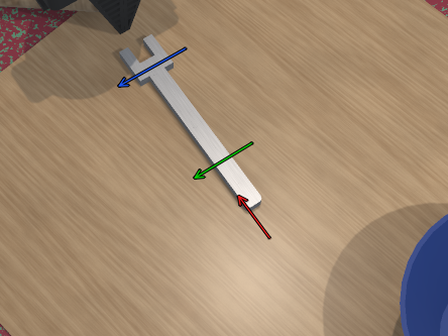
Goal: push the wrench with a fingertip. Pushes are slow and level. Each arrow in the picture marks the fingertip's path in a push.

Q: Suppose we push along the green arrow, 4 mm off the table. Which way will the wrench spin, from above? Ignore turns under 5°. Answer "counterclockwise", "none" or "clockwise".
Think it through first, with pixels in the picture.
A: The push goes from [251, 143] to [195, 177].
In the picture, it goes mostly left.
The center of mass is at [187, 114].
The push's line passes below the center of mass.
Pushing left, below the center of mass, turns it clockwise.
Answer: clockwise
